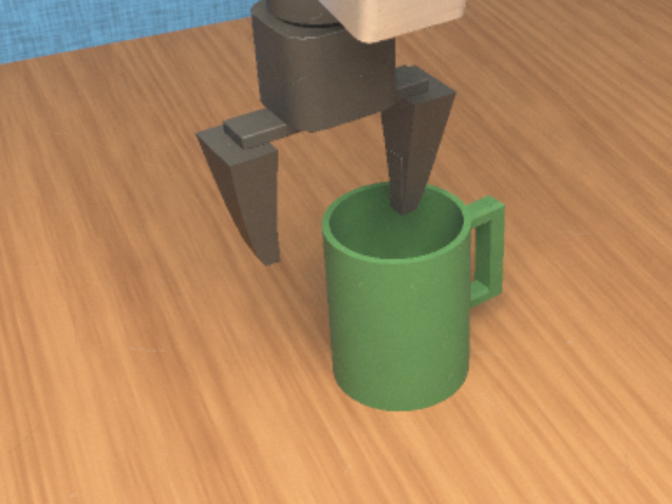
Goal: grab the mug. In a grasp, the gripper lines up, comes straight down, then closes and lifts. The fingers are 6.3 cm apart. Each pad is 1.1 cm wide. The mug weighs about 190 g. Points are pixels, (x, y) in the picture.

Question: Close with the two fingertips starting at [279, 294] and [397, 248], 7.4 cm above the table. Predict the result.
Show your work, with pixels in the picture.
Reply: Way in: clear.
The fingers overlap it by 1.5 cm from their tips.
Width at the pads: 0.4 cm
Once gripped, the pads press on it about 5° from head-on.
Weight: about 190 g
Center of mass: [409, 299], 4.0 cm horizontally from the middle of where it's gripped
The pads can hold that.
Answer: It's held firmly, and lifts cleanly.
